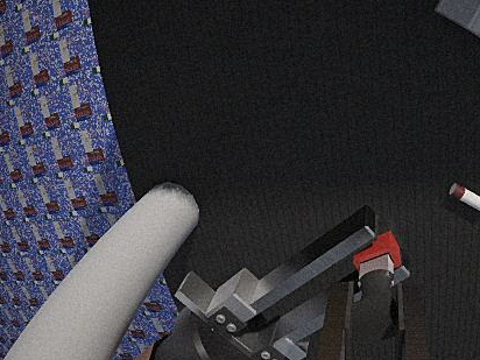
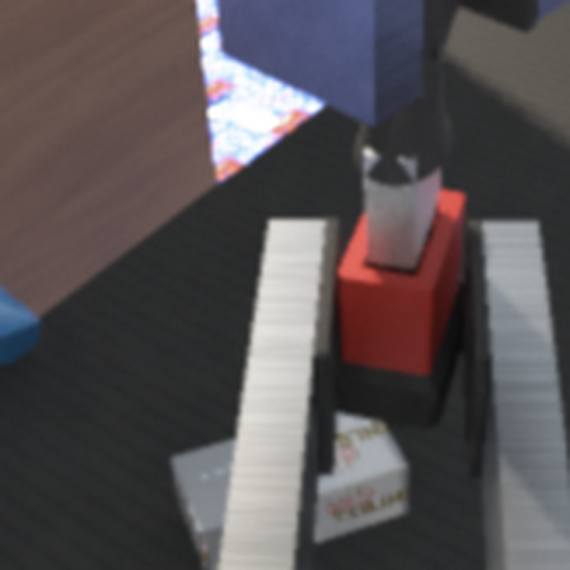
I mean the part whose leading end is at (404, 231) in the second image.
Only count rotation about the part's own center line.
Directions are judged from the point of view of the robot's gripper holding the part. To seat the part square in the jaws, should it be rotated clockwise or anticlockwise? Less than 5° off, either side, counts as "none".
Clockwise
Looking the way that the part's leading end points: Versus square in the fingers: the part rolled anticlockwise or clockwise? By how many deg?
26.0° anticlockwise
